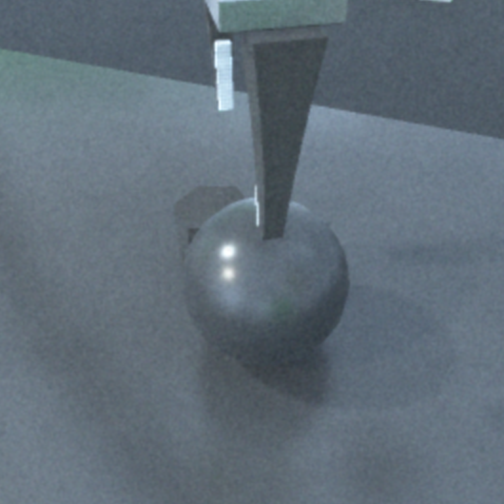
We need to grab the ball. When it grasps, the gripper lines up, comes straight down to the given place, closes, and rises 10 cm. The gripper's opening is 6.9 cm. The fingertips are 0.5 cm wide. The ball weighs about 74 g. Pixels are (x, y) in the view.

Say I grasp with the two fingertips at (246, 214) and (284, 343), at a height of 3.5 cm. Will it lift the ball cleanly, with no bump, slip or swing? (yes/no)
yes
